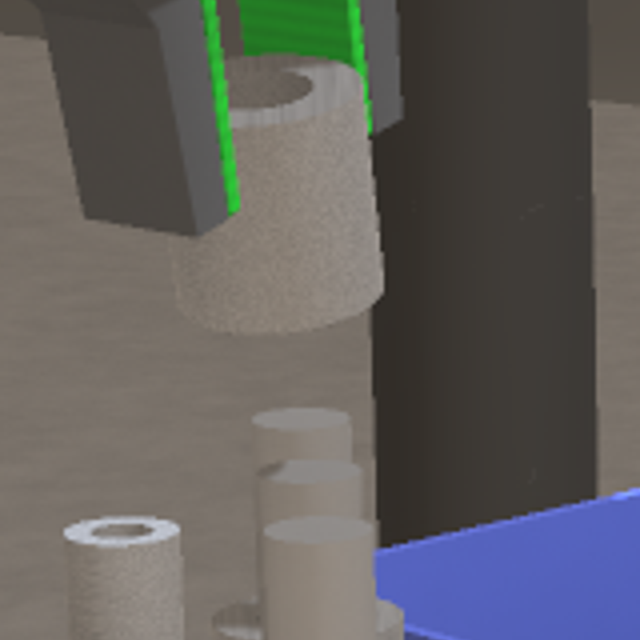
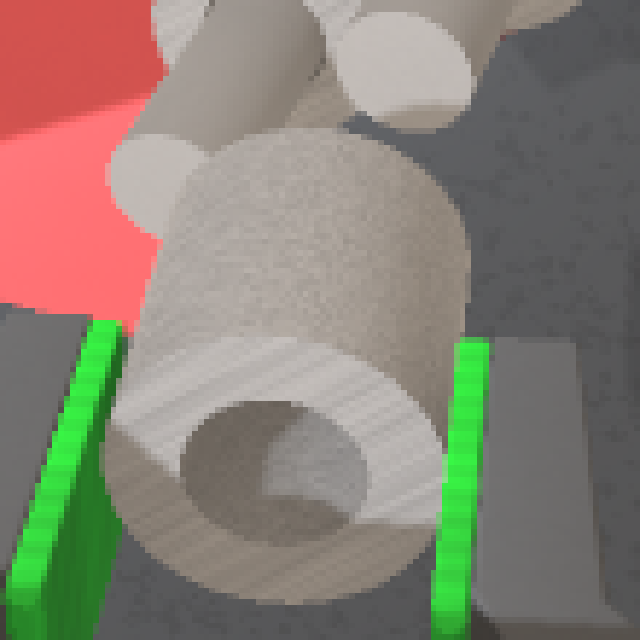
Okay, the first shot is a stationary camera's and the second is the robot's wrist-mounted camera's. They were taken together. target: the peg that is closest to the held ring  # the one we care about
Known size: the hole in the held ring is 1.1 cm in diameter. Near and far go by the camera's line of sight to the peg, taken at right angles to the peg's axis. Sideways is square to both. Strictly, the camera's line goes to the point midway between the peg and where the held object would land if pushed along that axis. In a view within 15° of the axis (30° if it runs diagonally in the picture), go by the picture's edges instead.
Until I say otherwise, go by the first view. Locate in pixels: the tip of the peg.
(309, 471)
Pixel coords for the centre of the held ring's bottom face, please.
(281, 296)
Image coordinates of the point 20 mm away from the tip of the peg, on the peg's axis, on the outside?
(303, 275)
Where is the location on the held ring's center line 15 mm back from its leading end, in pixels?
(265, 155)
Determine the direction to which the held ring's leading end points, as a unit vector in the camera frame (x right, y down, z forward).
[0.01, 0.89, 0.45]
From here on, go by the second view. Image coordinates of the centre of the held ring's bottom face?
(317, 253)
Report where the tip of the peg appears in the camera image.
(403, 72)
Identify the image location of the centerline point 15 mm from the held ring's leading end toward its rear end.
(289, 398)
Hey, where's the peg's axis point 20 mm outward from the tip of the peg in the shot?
(315, 240)
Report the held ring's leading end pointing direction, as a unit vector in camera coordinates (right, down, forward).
[0.07, -0.49, 0.87]
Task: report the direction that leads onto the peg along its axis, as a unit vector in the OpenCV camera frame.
[0.27, -0.52, 0.81]
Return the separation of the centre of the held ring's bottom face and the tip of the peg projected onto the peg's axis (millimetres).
17
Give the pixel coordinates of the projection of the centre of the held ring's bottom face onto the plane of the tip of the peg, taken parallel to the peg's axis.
(393, 107)
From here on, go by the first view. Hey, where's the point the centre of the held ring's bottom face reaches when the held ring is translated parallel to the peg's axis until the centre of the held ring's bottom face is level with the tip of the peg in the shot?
(287, 465)
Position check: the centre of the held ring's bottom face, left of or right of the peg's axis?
left
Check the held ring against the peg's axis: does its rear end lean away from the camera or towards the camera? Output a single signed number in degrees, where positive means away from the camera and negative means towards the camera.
-11
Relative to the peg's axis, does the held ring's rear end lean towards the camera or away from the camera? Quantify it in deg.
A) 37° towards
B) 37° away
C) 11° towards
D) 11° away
C
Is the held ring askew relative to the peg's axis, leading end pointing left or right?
right
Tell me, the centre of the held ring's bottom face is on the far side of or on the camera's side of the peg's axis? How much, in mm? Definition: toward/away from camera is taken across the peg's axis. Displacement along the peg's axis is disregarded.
3 mm to the far side
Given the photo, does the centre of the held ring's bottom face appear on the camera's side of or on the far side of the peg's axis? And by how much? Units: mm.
3 mm to the far side
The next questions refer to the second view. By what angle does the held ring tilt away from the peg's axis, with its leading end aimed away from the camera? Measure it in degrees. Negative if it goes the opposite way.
7
